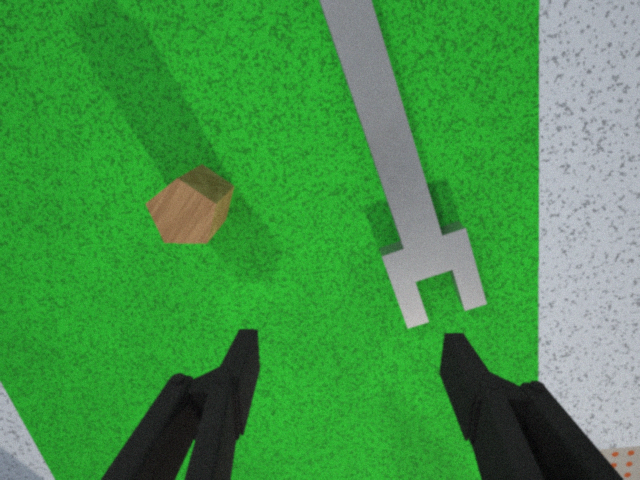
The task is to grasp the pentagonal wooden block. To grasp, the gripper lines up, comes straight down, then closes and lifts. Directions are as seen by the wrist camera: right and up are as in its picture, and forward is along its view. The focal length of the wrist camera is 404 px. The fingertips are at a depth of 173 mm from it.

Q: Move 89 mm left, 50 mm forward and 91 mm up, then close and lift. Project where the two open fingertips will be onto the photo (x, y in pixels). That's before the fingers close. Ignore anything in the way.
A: (111, 160) and (251, 162)

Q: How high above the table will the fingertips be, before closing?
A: 22 mm

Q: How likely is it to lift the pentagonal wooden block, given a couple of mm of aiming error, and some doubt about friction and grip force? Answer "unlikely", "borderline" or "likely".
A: unlikely

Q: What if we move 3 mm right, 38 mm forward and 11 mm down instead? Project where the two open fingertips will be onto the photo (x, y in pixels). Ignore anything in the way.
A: (275, 351) and (424, 354)

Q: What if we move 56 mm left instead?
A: (127, 349) and (309, 353)

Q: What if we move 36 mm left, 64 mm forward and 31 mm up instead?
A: (213, 266) and (346, 268)

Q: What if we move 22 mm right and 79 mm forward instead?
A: (313, 315) and (439, 317)
